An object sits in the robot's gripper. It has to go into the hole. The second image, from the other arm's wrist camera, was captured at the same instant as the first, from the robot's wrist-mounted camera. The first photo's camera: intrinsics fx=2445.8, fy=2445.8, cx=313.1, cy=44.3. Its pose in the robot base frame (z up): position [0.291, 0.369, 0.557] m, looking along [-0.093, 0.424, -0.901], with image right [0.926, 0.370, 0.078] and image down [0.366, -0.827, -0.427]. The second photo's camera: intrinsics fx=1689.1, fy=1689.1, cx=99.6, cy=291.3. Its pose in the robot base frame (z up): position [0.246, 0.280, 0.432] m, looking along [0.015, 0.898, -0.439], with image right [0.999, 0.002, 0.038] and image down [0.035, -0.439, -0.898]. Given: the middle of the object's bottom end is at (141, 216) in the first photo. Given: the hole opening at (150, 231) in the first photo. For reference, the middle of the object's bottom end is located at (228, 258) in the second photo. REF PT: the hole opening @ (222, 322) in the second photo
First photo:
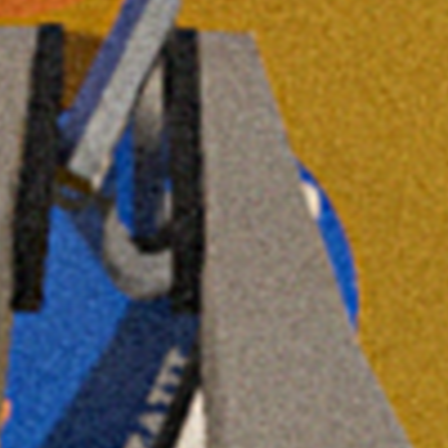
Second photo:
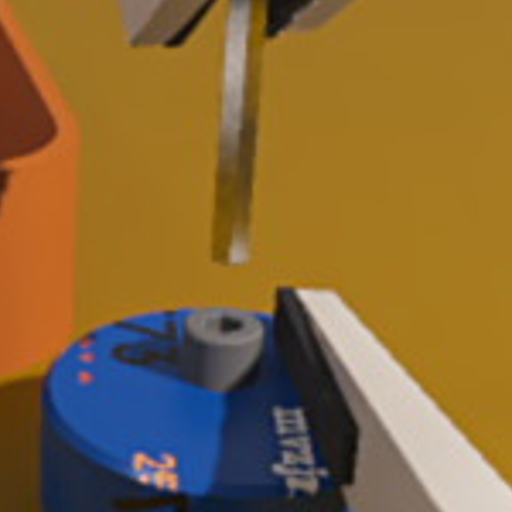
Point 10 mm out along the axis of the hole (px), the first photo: (152, 190)
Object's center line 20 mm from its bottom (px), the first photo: (143, 124)
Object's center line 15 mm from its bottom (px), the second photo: (238, 124)
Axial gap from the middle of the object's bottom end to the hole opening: 8.8 mm
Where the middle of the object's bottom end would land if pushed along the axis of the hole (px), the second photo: (222, 331)
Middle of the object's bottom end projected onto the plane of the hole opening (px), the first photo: (139, 251)

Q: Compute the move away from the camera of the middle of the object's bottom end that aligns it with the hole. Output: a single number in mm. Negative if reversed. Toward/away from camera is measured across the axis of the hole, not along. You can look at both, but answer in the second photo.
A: 2.1

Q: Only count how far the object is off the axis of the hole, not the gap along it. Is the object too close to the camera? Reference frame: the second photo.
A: Yes.

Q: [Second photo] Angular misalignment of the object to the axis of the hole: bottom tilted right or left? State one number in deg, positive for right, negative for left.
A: 0

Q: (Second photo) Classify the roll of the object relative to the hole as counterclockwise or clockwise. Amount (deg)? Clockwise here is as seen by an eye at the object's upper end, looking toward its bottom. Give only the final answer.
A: 0°
